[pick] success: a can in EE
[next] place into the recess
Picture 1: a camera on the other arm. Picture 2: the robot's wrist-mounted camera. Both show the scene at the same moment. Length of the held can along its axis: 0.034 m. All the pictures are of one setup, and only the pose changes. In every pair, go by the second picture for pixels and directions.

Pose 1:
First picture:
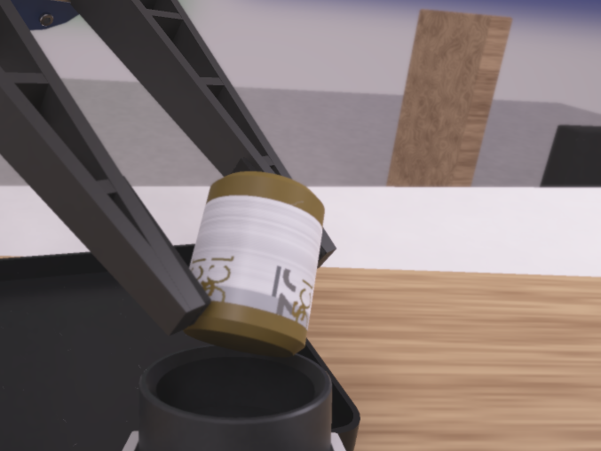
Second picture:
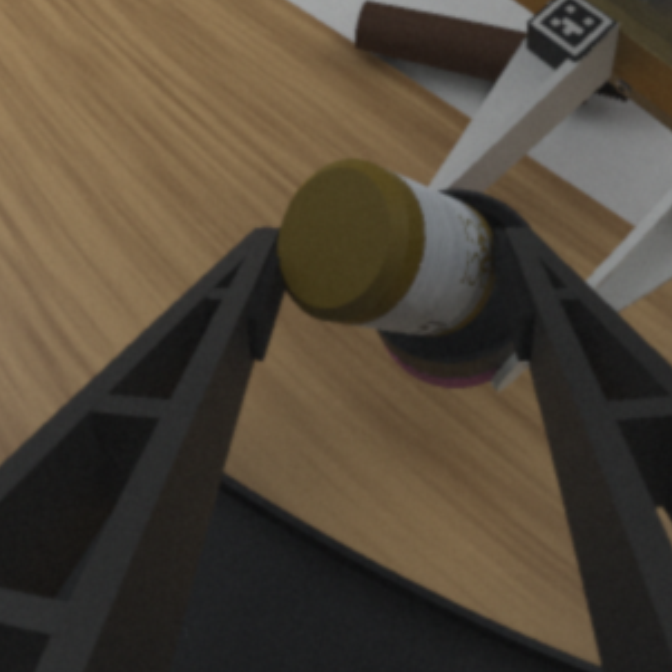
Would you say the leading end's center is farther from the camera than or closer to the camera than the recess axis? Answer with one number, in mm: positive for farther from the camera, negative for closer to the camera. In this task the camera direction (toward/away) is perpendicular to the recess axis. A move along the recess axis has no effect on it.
-1.0
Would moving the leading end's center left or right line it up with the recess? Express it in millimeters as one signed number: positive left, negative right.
-2.1
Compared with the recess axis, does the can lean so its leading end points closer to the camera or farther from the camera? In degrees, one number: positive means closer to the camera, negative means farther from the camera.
-6
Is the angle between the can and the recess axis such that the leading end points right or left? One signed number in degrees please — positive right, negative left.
+28
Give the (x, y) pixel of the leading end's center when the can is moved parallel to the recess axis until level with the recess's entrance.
(442, 278)

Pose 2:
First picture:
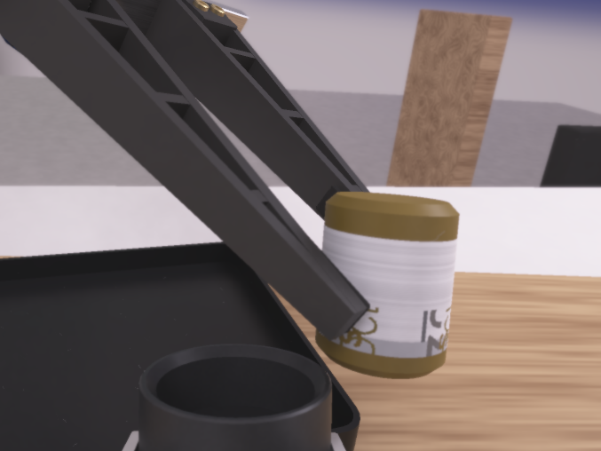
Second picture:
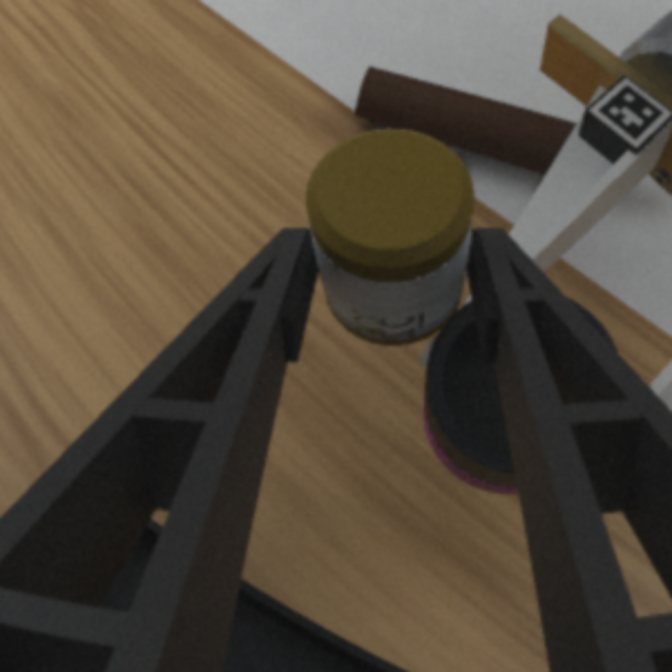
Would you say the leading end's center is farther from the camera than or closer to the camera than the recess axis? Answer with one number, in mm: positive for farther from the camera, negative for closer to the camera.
+12.6
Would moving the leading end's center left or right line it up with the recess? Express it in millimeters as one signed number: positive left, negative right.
-28.0
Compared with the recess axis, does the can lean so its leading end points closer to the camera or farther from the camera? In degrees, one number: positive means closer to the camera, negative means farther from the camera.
+3
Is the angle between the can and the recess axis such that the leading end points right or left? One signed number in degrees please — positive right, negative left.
+1
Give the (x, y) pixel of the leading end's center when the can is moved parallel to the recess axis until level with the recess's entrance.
(394, 291)

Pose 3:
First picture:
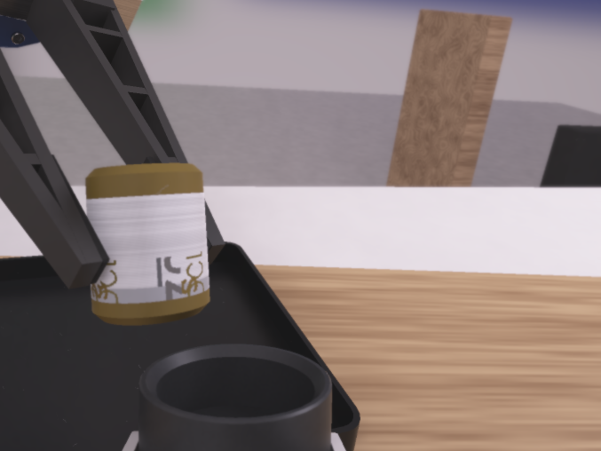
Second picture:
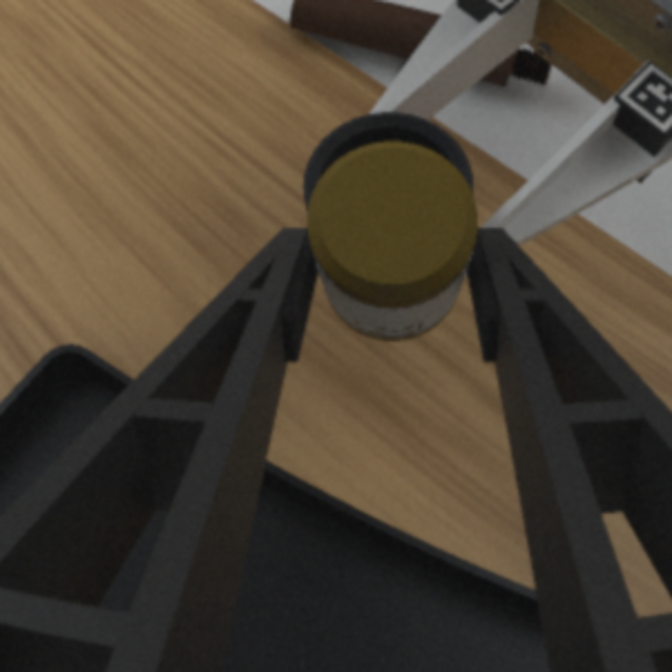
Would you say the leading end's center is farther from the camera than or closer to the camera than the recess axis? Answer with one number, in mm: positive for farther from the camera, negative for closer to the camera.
-25.8
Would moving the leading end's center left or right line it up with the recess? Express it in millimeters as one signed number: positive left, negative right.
+0.3
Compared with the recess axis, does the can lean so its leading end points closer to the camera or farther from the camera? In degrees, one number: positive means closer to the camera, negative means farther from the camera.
-5
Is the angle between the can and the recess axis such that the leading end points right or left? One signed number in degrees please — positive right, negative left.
0
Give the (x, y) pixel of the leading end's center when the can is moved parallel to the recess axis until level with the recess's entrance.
(392, 290)

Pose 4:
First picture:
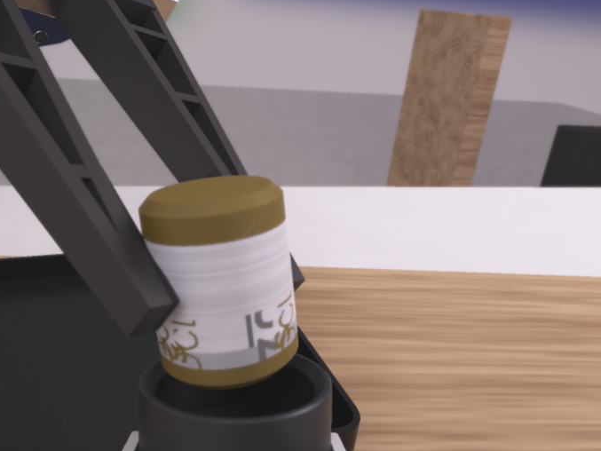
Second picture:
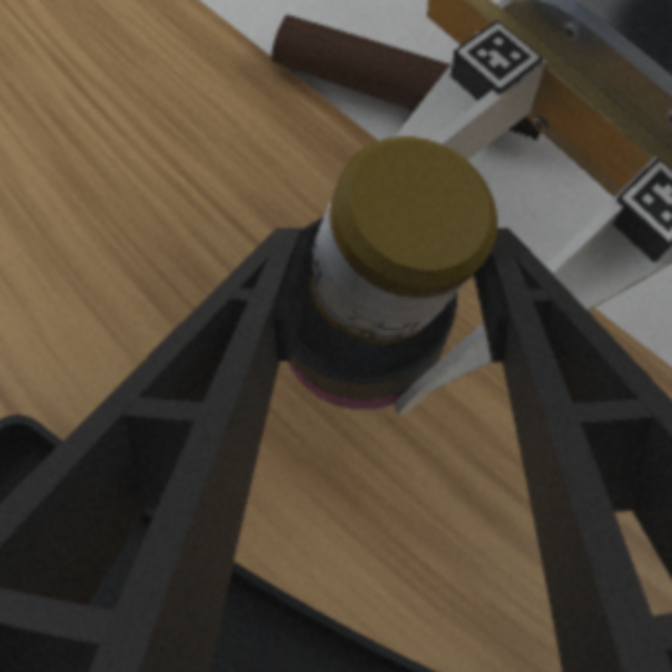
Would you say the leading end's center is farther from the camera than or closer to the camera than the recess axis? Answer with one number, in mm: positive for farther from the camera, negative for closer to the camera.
+0.5
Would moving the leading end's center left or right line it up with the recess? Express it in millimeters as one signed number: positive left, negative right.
+2.0
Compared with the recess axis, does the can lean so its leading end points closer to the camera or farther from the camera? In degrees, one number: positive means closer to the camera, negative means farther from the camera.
+1
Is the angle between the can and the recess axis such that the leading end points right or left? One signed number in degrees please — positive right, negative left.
-11
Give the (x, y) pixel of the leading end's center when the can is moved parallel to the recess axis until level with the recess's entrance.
(373, 289)

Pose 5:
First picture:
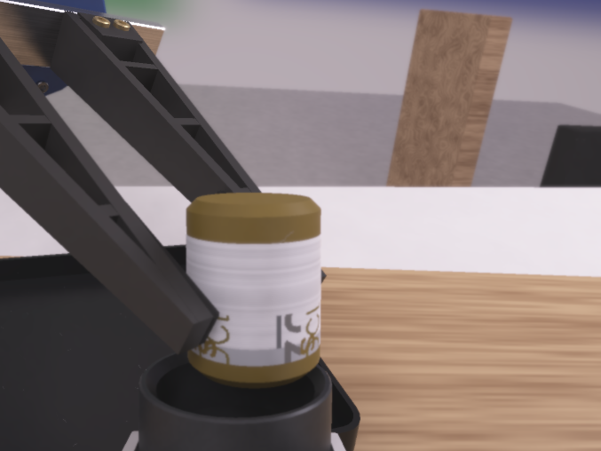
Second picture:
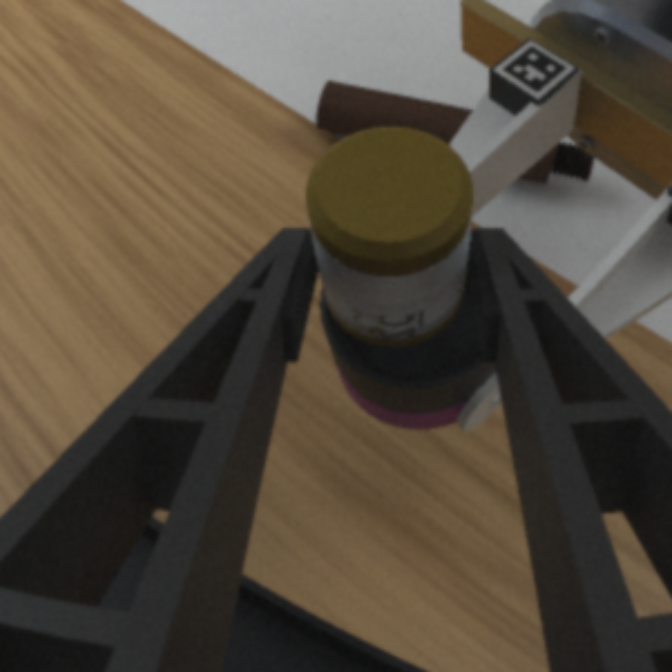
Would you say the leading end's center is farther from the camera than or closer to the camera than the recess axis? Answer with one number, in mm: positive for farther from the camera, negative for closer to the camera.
+1.4
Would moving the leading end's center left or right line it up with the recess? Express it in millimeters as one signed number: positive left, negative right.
-4.0
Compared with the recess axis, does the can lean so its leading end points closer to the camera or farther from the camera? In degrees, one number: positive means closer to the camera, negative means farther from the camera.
+1
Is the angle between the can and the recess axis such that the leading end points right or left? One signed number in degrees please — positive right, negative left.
-3
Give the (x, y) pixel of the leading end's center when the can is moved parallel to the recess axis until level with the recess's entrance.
(394, 293)
